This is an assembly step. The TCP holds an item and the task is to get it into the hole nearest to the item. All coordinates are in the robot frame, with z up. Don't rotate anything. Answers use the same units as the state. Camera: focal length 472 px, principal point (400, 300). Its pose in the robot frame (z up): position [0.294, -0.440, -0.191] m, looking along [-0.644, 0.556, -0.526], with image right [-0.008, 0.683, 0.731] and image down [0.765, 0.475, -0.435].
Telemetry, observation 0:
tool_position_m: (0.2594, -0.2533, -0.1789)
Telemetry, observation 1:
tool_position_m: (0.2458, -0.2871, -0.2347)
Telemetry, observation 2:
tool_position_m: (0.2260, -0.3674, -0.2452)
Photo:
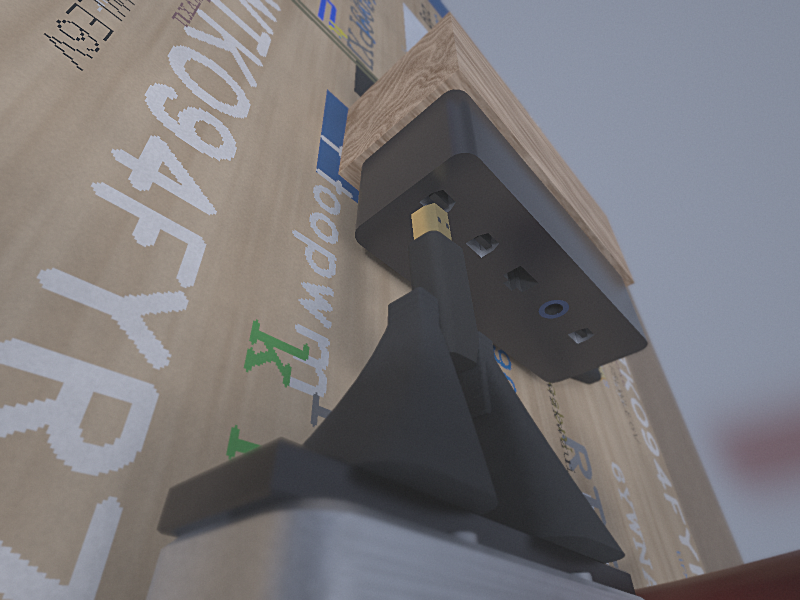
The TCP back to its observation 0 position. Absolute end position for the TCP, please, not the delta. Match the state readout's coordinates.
(0.2594, -0.2533, -0.1789)

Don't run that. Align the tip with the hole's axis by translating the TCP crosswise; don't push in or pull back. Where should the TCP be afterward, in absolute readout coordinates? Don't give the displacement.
(0.2260, -0.3641, -0.2444)

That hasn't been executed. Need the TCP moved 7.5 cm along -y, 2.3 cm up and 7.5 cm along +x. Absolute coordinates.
(0.3010, -0.4424, -0.2222)
